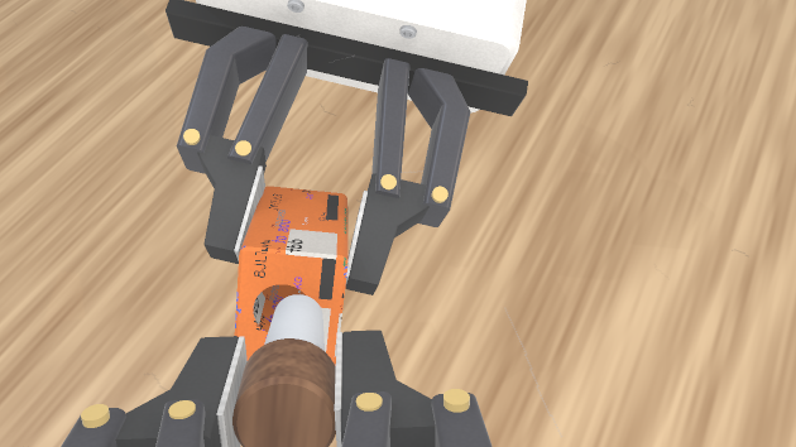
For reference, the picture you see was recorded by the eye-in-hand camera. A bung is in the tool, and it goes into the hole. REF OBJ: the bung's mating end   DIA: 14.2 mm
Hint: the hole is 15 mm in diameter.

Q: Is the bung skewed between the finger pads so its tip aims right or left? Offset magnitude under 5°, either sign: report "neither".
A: neither
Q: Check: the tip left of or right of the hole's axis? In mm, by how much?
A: right, 4.2 mm
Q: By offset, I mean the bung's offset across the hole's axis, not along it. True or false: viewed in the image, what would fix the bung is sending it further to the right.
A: False
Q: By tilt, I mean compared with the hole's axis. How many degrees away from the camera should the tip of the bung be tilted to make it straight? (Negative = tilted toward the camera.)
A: -2°
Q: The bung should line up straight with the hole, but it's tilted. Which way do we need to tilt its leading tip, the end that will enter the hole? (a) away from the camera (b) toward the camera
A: b
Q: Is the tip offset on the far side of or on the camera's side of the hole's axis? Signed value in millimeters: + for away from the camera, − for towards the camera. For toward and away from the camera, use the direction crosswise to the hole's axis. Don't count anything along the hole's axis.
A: -1.1
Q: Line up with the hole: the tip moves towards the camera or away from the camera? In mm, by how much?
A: away, 1.1 mm
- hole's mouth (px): [282, 310]
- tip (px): [298, 316]
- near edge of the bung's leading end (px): [302, 294]
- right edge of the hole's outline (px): [311, 315]
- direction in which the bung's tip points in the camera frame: [-0.02, -0.30, 0.95]
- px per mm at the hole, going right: 3.9
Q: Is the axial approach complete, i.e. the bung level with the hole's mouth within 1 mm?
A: no
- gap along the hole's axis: 3.7 mm
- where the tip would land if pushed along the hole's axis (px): [299, 309]
